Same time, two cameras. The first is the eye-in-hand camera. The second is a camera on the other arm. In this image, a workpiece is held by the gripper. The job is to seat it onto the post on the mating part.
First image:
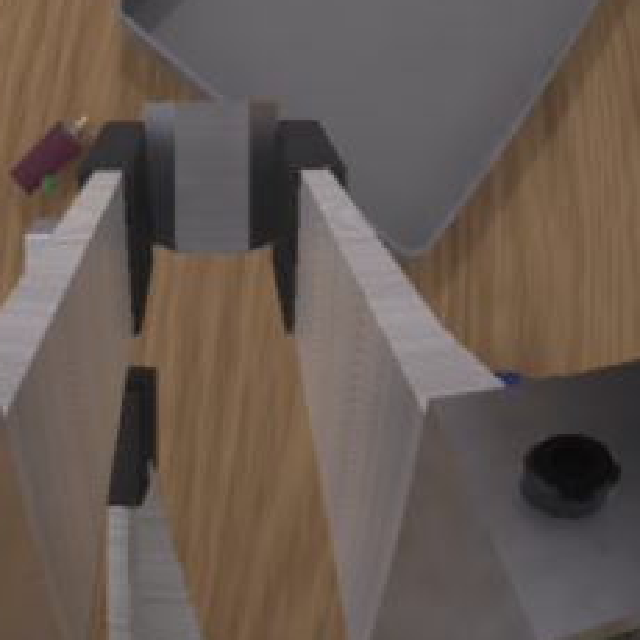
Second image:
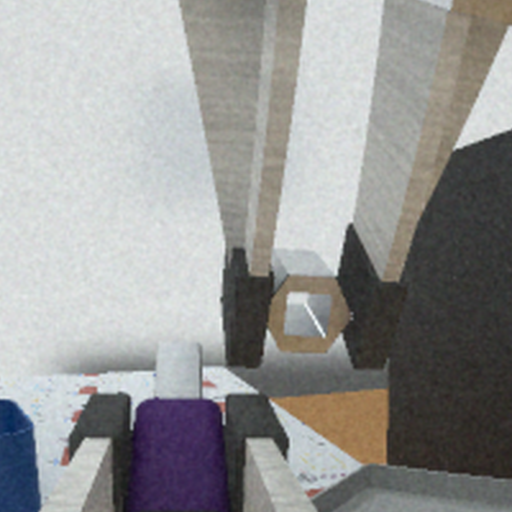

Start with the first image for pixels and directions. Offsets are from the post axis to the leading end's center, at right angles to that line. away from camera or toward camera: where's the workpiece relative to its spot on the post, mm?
toward camera, 15 mm
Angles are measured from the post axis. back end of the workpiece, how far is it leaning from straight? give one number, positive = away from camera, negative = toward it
+10°
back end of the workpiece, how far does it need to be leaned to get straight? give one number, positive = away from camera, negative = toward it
-10°
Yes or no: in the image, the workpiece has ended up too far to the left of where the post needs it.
No
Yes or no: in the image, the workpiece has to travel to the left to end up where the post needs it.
Yes
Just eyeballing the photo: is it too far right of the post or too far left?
It's too far right.
